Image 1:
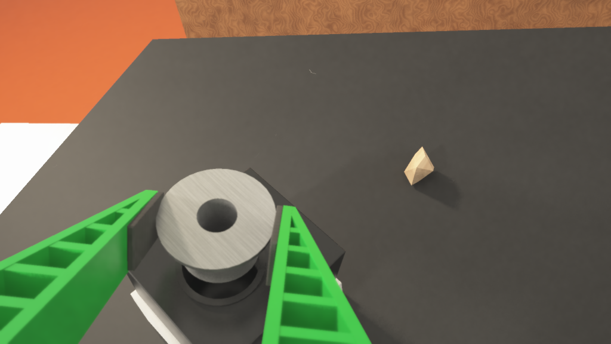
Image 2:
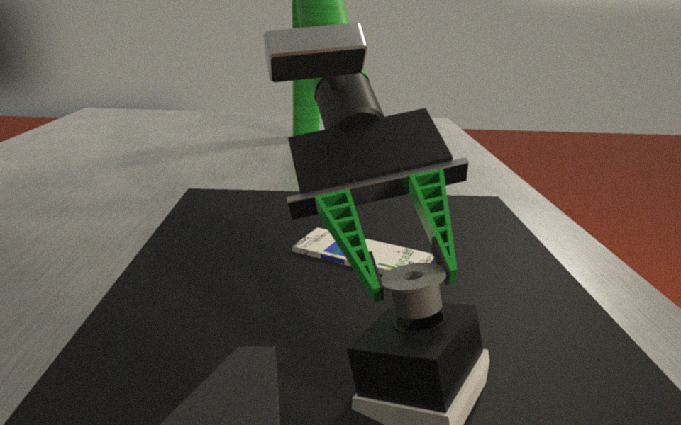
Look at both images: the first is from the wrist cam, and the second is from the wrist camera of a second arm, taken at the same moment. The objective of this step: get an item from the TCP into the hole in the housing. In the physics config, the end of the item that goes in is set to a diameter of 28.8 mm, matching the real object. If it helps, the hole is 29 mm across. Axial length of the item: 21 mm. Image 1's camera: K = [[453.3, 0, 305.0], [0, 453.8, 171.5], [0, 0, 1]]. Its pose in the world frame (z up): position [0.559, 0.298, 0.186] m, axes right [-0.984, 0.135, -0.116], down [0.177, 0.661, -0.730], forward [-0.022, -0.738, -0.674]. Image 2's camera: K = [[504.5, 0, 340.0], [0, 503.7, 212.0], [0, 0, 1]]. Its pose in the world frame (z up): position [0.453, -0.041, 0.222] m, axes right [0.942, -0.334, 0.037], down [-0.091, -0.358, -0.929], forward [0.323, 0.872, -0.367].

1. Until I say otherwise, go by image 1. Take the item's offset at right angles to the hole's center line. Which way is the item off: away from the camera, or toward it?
away

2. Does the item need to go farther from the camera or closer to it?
Closer to the camera, by 2.0 mm.

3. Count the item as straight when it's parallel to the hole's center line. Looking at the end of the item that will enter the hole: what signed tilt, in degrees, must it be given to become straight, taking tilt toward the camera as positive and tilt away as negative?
-2°
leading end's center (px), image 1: (220, 246)
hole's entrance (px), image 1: (221, 261)
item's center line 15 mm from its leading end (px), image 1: (218, 224)
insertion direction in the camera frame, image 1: [-0.09, 0.59, 0.81]
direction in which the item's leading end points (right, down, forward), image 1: [-0.09, 0.61, 0.79]
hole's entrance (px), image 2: (419, 319)
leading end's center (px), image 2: (418, 307)
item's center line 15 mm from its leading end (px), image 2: (414, 284)
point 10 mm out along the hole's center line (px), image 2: (417, 304)
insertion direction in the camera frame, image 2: [0.20, 0.96, 0.22]
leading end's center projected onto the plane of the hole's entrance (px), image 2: (420, 320)
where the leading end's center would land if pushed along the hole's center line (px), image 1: (222, 256)
